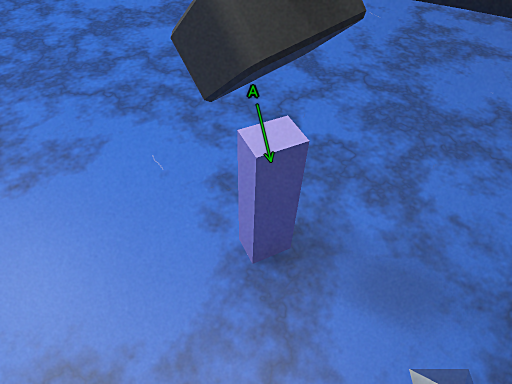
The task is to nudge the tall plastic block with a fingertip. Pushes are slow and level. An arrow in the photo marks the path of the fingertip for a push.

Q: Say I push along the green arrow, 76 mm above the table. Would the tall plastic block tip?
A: Yes

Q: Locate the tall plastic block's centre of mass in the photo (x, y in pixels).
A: (268, 198)
